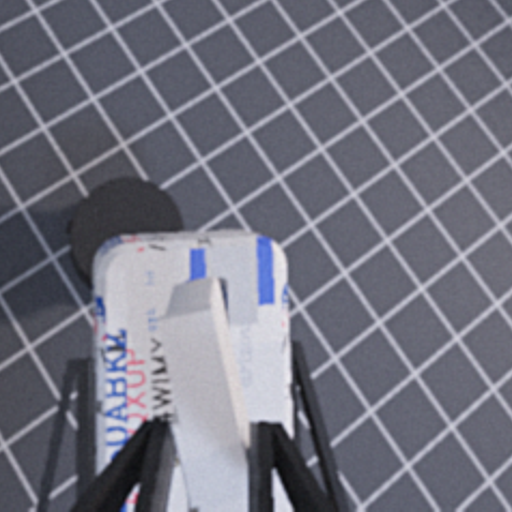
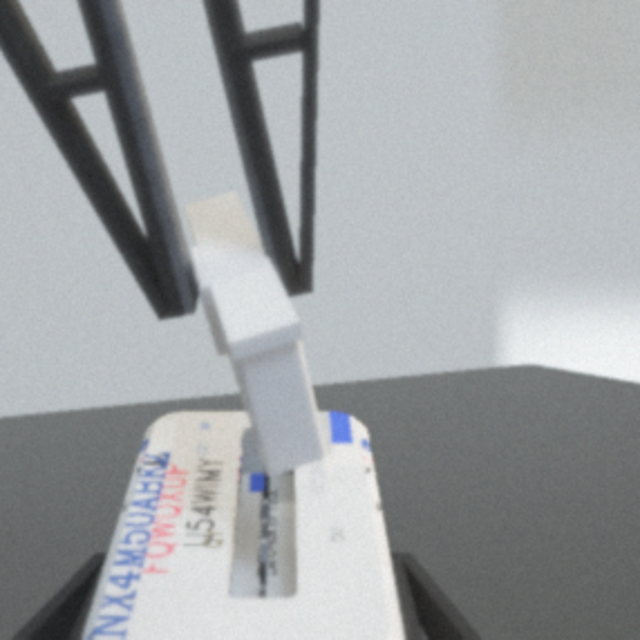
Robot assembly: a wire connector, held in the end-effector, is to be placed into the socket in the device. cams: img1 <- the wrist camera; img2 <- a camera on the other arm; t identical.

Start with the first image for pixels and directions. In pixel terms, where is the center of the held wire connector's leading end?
(221, 400)
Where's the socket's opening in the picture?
(207, 398)
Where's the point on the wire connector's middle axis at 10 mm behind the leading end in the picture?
(219, 433)
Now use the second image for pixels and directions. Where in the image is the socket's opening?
(265, 499)
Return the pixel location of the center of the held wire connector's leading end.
(264, 377)
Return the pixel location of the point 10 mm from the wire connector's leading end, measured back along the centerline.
(246, 307)
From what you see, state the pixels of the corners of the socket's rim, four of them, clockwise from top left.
(241, 427), (294, 427), (297, 598), (224, 598)
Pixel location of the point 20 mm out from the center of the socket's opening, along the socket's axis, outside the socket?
(265, 341)
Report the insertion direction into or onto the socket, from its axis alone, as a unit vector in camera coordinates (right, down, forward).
[0.00, 0.99, 0.13]
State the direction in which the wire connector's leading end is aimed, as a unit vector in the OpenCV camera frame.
[0.21, 0.93, 0.30]
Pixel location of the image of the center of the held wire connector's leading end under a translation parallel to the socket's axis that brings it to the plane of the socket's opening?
(264, 486)
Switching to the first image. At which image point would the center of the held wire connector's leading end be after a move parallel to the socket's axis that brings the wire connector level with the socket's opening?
(206, 378)
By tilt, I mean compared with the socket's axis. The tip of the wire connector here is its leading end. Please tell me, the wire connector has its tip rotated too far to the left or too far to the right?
Too far to the right.
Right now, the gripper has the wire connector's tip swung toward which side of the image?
Right
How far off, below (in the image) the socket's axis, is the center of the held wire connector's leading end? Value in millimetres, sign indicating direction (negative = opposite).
-3.0
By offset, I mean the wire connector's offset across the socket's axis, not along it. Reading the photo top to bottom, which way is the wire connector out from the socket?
Toward the top
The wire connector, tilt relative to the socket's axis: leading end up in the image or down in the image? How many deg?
10° up
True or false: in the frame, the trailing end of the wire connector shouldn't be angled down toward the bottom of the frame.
True
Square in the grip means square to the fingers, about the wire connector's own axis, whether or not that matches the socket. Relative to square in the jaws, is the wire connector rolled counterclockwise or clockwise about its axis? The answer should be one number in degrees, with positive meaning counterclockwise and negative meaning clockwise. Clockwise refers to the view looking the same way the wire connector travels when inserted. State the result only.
14
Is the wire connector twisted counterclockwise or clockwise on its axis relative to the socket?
Counterclockwise
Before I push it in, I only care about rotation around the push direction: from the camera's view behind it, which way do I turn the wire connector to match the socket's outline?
Clockwise
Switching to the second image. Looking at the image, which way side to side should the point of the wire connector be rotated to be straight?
Left
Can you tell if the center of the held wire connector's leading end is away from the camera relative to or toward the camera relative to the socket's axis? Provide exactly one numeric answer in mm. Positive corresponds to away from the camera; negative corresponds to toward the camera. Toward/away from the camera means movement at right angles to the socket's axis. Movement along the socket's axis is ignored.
3.0
